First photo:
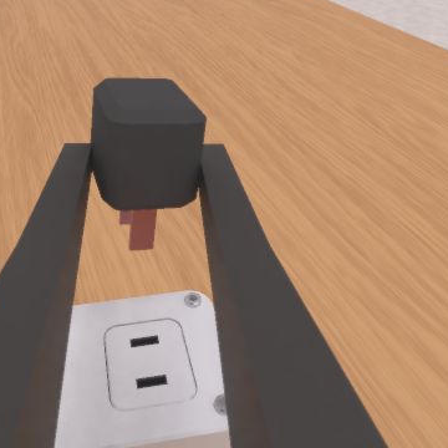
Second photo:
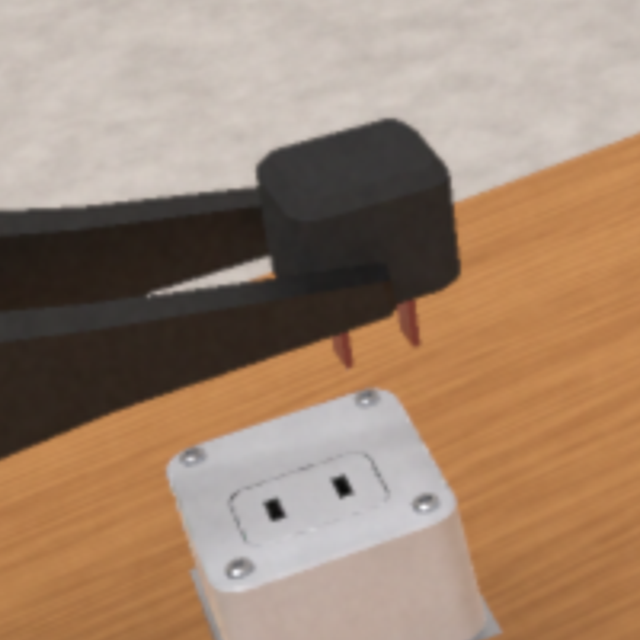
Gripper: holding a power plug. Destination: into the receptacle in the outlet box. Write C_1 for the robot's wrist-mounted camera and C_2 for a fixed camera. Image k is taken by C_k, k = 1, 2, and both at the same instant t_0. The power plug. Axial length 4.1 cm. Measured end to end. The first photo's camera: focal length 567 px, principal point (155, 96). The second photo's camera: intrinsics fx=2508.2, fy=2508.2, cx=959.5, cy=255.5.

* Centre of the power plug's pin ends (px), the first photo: (135, 236)
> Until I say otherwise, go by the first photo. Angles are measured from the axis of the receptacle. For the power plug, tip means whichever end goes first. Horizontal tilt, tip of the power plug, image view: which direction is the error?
Left
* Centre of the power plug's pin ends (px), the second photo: (377, 349)
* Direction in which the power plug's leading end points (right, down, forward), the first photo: [-0.09, 0.95, 0.31]
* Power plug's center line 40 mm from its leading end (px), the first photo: (147, 96)
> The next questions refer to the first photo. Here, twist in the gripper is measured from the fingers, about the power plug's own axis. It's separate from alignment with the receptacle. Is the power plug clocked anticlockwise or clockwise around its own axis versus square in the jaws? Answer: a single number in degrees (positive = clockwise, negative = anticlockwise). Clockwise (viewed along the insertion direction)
-14
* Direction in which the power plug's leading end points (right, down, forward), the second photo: [-0.02, 0.83, 0.56]
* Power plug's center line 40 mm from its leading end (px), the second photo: (351, 162)
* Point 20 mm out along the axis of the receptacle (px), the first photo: (145, 301)
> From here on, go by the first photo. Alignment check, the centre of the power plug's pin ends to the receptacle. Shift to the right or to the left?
Right
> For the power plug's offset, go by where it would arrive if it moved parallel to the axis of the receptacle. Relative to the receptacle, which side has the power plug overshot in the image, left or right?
Left
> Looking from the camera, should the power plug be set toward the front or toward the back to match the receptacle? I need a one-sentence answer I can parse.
It should be set toward the front.
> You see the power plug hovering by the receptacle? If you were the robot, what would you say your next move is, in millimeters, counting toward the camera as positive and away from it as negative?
+18.8 mm
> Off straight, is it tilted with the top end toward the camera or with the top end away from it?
Top away
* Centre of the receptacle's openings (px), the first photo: (147, 360)
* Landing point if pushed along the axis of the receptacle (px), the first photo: (138, 307)
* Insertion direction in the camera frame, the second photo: [0.11, 0.87, 0.49]
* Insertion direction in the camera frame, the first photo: [0.02, 0.91, 0.40]
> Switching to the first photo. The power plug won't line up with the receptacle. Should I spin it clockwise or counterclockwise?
Spin it 5° clockwise.
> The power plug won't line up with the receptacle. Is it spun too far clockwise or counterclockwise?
It's spun 5° too far counterclockwise.
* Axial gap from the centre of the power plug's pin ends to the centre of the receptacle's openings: 25.2 mm
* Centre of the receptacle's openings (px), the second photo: (308, 498)
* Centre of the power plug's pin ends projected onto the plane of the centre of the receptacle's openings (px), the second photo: (407, 464)
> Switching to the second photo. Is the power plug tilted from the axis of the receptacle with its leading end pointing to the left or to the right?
Left
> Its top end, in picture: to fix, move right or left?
left
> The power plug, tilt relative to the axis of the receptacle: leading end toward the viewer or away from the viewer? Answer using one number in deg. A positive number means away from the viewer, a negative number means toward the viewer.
7
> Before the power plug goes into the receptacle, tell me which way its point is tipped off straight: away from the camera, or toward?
Away
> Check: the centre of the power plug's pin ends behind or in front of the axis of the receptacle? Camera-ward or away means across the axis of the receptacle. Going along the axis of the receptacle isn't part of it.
Behind
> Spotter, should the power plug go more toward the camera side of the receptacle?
Yes
